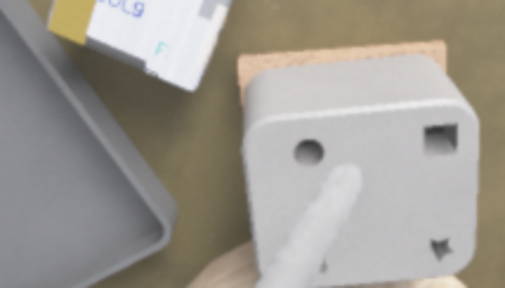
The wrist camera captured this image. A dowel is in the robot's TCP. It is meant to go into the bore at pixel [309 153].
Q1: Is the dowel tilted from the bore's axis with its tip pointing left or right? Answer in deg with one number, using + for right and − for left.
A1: +20
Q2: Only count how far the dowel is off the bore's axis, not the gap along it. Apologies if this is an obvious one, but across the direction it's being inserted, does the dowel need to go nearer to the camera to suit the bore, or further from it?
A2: further
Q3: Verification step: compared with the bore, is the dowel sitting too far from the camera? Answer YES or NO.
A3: NO
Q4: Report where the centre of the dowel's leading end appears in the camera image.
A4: (349, 173)
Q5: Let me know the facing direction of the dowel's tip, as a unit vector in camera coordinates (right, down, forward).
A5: [0.35, -0.43, 0.83]
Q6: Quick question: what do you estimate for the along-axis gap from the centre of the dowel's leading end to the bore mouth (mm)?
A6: 34.4 mm
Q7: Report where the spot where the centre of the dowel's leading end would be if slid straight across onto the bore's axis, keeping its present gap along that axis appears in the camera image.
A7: (319, 214)
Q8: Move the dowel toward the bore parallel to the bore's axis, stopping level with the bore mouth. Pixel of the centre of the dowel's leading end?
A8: (334, 117)
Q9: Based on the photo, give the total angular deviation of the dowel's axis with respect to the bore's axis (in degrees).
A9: 20 deg
